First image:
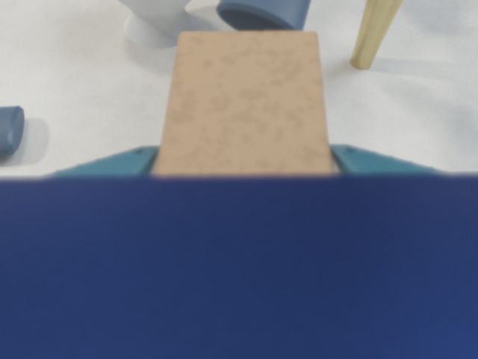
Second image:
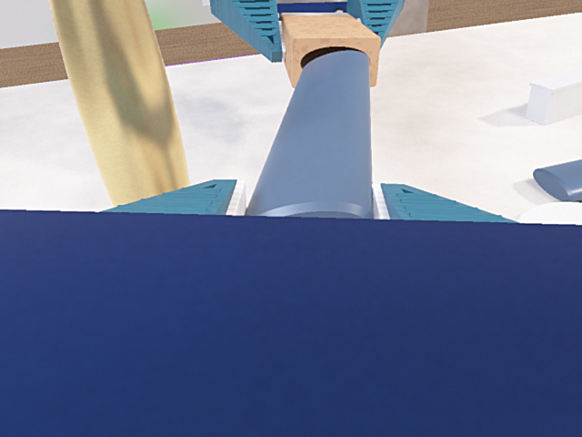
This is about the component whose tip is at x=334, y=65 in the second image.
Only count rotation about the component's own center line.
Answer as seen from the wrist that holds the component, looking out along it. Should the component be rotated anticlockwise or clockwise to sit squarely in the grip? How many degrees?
clockwise, 15°

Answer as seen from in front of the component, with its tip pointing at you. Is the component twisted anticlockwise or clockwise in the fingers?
clockwise
